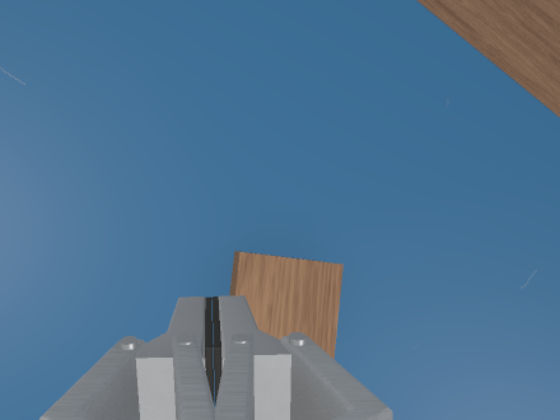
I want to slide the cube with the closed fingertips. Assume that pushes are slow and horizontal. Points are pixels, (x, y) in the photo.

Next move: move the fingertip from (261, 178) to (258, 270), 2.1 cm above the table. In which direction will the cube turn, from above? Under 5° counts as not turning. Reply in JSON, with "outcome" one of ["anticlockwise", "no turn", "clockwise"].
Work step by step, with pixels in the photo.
In the photo, it goes mostly down.
The center of mass is at (278, 303).
The push's line passes left of the center of mass.
Pushing down, left of the center of mass, turns it counterclockwise.
Answer: {"outcome": "anticlockwise"}
